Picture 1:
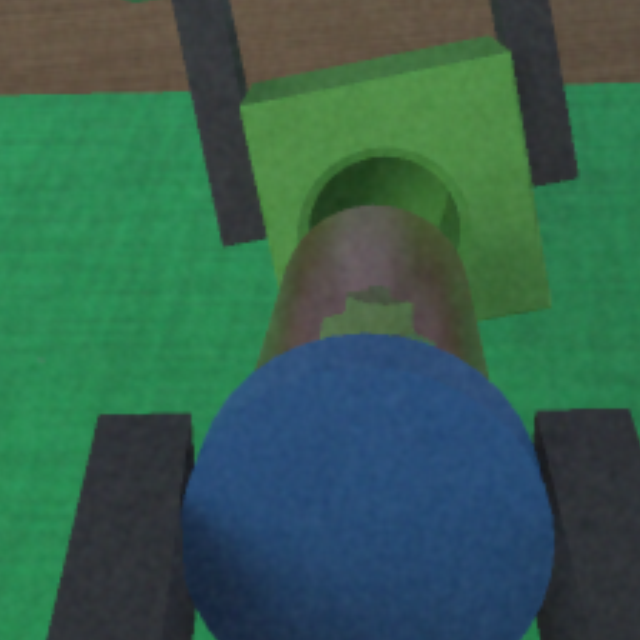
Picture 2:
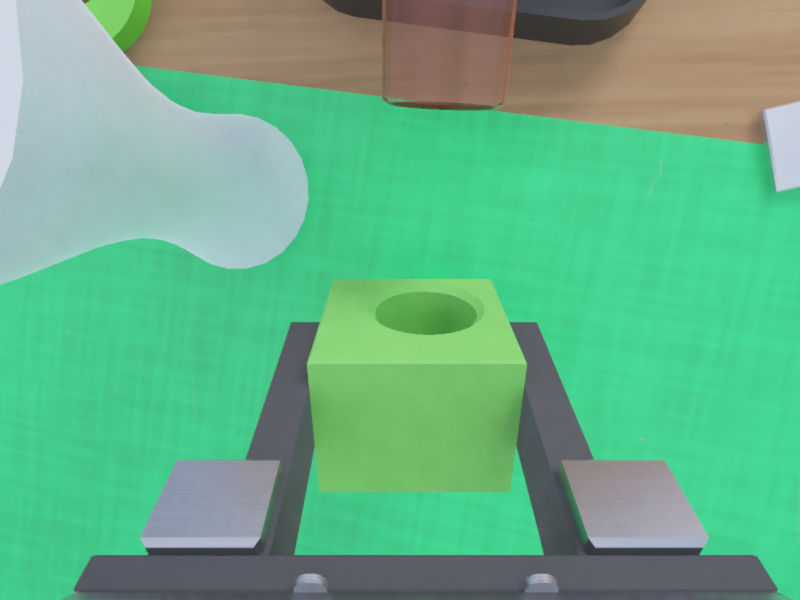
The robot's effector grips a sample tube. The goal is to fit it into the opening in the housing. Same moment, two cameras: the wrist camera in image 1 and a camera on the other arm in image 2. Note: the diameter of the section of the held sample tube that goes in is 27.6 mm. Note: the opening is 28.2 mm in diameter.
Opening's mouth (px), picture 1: [384, 234]
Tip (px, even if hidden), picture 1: [374, 295]
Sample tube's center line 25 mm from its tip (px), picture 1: [372, 344]
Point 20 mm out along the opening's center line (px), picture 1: [387, 259]
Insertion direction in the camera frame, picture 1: [0.03, -0.27, 0.96]
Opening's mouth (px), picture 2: [425, 306]
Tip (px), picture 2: [442, 105]
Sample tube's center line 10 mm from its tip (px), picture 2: [445, 56]
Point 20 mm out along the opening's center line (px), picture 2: [427, 236]
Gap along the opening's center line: 52 mm
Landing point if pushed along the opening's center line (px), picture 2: [435, 310]
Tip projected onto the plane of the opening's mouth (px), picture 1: [369, 223]
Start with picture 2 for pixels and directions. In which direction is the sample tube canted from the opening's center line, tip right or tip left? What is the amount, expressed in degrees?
2° left
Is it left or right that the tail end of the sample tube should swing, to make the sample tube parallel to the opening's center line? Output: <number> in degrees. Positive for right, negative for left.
-2
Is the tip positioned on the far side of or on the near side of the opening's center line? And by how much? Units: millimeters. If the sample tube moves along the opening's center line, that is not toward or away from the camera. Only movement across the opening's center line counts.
2 mm to the near side
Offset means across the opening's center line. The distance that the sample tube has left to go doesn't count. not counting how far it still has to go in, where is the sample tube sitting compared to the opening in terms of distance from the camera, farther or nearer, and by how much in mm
nearer, 2 mm
